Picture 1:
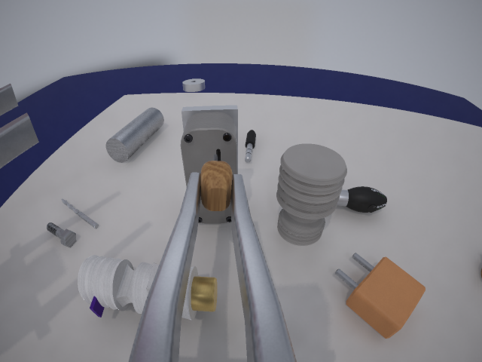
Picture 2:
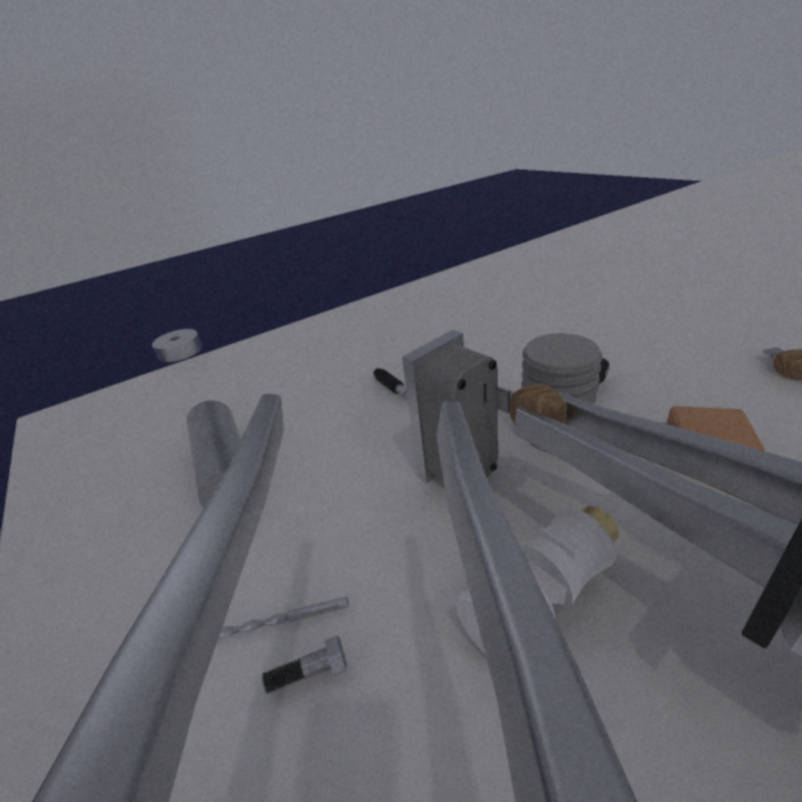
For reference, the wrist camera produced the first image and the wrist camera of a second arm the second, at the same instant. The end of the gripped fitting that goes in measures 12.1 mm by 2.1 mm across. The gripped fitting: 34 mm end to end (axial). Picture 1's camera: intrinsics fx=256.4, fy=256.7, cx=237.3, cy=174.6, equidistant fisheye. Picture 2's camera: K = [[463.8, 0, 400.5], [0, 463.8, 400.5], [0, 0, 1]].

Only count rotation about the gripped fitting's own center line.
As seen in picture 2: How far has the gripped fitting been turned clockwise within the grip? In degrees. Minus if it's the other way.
0
